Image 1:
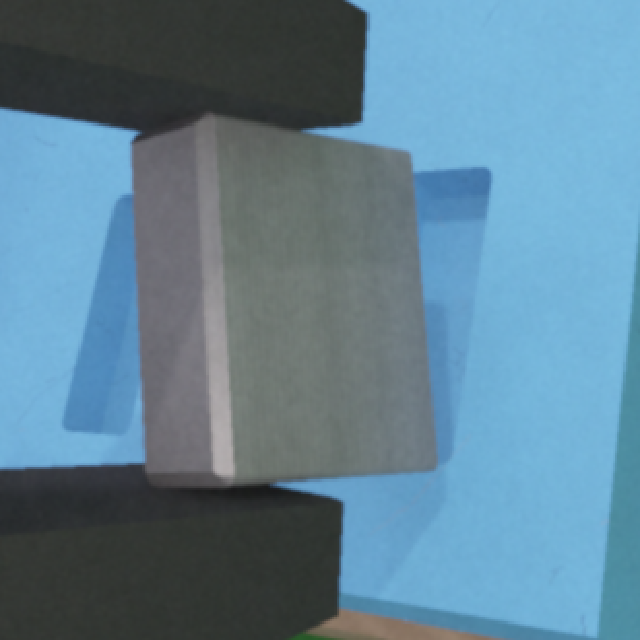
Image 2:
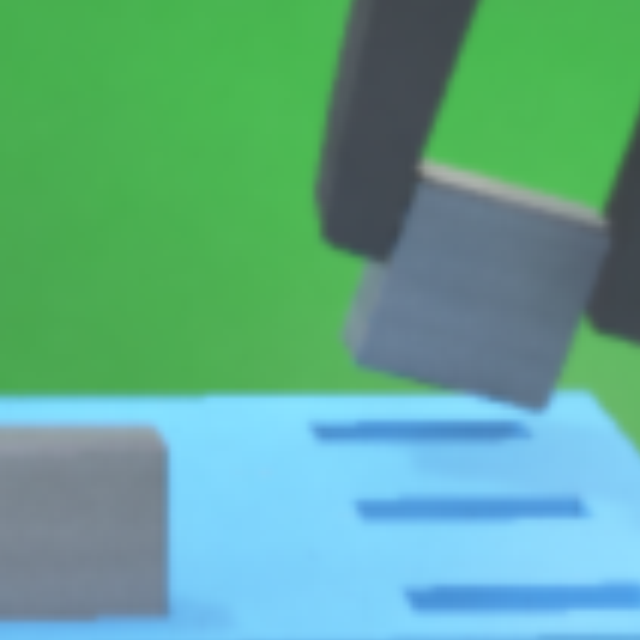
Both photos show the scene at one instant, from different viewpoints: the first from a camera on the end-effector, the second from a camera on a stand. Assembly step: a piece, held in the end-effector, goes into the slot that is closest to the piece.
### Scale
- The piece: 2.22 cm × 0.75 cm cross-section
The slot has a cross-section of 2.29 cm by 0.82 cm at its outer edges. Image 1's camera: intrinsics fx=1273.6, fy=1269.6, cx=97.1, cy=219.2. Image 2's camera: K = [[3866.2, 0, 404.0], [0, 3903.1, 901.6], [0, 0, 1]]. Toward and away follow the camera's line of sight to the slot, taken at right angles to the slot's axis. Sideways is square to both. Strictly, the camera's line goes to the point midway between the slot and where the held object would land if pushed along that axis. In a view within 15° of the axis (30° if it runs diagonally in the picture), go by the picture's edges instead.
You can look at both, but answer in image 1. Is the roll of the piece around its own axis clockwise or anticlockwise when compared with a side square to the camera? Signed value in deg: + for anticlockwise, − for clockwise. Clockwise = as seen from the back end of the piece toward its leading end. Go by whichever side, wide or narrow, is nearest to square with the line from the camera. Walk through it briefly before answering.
Across its leading end, its midline runs from (376, 170) to (399, 461)
Square to the camera, that would run from (394, 167) to (380, 460)
So it's rolled about 9° anticlockwise
So: 9

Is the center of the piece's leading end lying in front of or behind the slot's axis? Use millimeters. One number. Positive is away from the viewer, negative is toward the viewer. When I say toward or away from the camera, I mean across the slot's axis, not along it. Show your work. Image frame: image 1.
Image 1: leading end at (387, 313), slot at (421, 310)
Image 2: leading end at (441, 379), slot at (421, 431)
Let g be the gap along the axis, d the offset away from image 1's camera, and s the offset downward in image 1
s ≈ 1.5 mm
In image 1 it looks 1.8 mm out along the axis: 0.56 g + 0.83 d - 0.01 s = 1.8
In image 2 it looks 5.4 mm out along the axis: 0.97 g - 0.23 d - 0.08 s = 5.4
Solving: g = 5.4 mm, d = -1.4 mm
So: -1.4

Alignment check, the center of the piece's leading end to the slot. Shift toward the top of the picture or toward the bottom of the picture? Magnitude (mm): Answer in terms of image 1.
1.5 mm up

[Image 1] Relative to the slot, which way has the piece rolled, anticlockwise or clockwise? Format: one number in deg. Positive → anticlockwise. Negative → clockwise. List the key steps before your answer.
Across its leading end, its midline runs from (376, 170) to (399, 461)
Matched to the slot, that would run from (386, 168) to (388, 461)
So it's rolled about 5° anticlockwise
So: 5

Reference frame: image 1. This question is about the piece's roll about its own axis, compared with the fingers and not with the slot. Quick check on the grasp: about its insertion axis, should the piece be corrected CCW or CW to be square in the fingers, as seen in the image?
CW

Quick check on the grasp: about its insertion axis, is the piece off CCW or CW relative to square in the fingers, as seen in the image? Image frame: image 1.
CCW
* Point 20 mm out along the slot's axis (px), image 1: (272, 207)
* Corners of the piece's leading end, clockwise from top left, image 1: (343, 178), (410, 162), (435, 460), (364, 462)
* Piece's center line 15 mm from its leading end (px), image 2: (490, 246)
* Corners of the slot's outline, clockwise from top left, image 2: (307, 422), (521, 420), (536, 440), (318, 442)
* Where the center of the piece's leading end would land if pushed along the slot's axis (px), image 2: (439, 429)
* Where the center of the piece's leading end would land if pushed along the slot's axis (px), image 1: (423, 336)

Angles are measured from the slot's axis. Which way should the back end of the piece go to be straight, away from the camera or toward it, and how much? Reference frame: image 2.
Away from the camera, 4 degrees.

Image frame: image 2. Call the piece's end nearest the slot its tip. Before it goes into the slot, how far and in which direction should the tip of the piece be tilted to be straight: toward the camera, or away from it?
4° toward the camera
